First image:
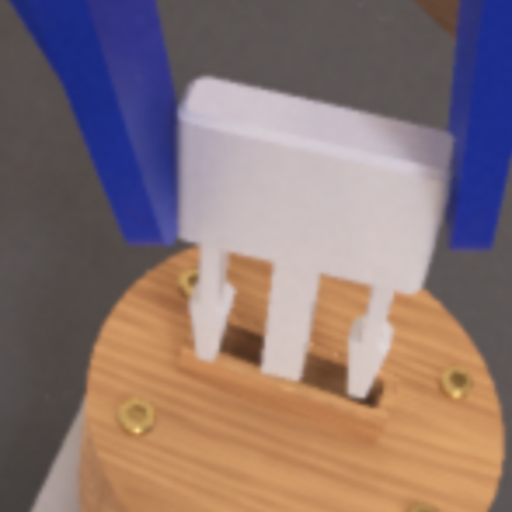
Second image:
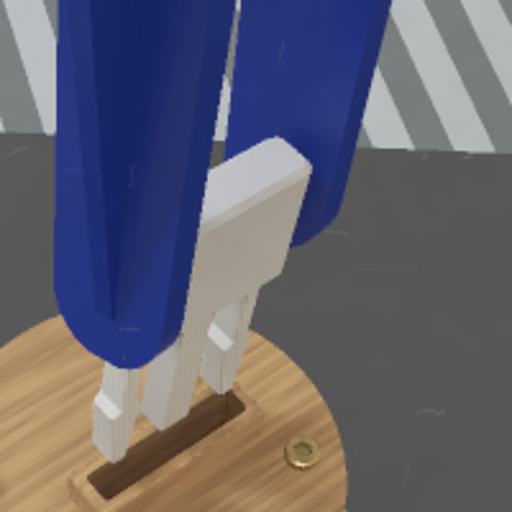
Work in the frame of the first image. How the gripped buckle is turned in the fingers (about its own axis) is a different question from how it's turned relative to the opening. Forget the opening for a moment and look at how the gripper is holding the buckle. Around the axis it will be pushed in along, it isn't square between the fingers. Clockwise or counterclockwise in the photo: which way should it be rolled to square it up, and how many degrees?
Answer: counterclockwise, 10 degrees

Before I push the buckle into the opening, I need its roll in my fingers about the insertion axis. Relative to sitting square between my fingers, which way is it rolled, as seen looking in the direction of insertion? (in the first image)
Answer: Clockwise

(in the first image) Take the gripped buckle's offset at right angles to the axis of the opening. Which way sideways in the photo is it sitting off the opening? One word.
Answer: left

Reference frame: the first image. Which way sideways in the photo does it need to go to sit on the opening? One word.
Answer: right

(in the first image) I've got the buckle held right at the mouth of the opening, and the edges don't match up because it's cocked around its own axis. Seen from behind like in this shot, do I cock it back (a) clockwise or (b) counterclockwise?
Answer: a

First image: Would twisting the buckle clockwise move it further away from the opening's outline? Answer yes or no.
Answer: No

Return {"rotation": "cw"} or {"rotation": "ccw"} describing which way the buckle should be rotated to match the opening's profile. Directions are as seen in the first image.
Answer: {"rotation": "cw"}

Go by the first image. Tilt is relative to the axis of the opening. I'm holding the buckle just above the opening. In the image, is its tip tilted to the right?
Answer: Yes

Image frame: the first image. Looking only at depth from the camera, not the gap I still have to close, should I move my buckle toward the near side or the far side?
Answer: Toward the far side.
